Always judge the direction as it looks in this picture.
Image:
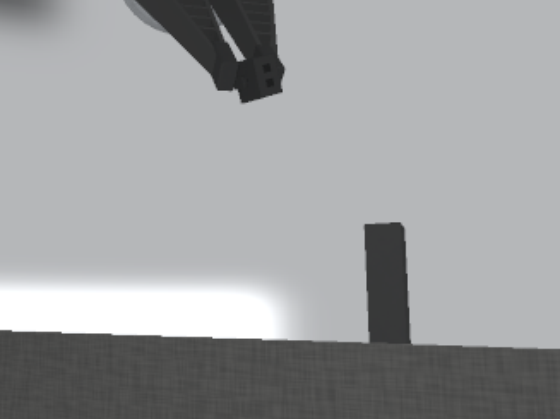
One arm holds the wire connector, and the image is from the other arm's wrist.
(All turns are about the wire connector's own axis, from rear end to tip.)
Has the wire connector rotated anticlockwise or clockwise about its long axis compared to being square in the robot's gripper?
anticlockwise
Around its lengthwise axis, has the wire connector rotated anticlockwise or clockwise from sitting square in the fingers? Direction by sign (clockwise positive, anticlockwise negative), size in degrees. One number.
-18
